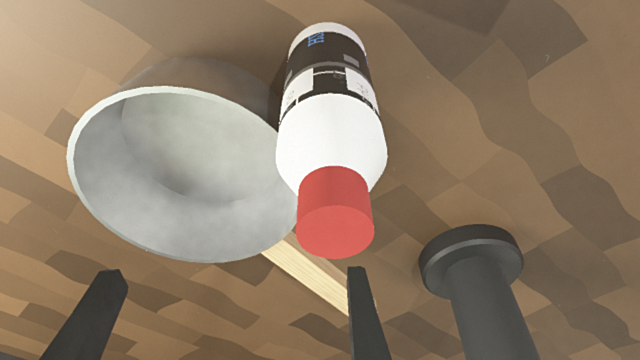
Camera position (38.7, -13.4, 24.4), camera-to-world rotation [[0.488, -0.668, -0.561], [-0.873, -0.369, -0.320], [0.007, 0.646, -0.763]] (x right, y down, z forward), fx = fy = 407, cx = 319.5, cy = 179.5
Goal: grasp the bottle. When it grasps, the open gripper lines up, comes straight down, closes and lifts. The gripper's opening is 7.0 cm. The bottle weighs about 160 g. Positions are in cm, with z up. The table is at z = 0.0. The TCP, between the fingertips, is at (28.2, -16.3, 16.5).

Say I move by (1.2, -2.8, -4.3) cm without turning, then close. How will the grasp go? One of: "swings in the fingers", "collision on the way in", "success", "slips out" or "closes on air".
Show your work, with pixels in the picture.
Open fingertips: (241, 193) and (417, 191)
Their height above the table: 12.3 cm
Way in: clear.
The fingers overlap it by 2.2 cm from their tips.
Width at the pads: 2.7 cm
Once gripped, the pads press on it head-on.
Weight: about 160 g
Center of mass: (329, 112), 0.0 cm horizontally from the middle of where it's gripped
The pads can hold that.
Answer: success
